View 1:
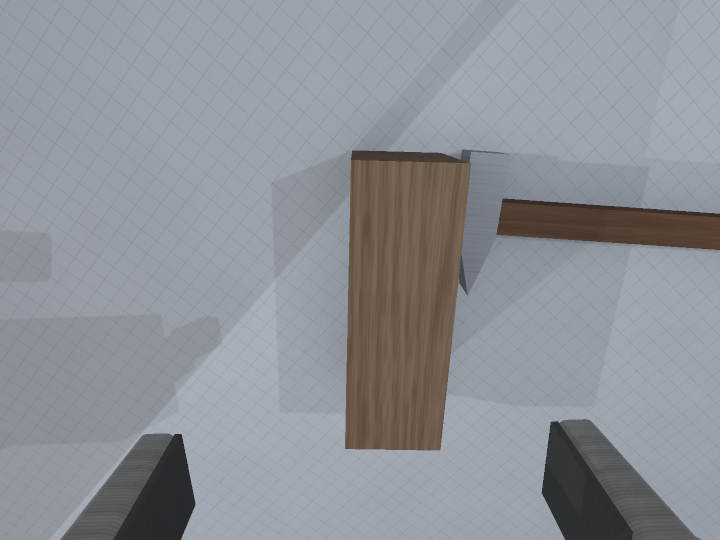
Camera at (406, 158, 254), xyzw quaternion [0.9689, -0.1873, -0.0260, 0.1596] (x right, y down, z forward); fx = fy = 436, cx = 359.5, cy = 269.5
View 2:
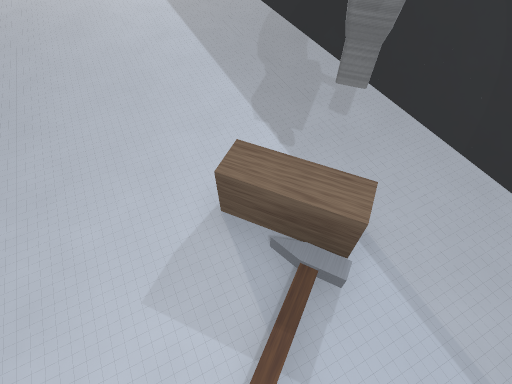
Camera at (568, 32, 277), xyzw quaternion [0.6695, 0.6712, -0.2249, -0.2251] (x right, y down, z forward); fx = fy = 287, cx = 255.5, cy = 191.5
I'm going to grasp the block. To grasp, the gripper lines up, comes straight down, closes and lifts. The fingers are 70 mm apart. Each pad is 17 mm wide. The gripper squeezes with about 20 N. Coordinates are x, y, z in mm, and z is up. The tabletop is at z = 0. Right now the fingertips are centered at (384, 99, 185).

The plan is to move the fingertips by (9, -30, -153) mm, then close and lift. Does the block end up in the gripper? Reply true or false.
true
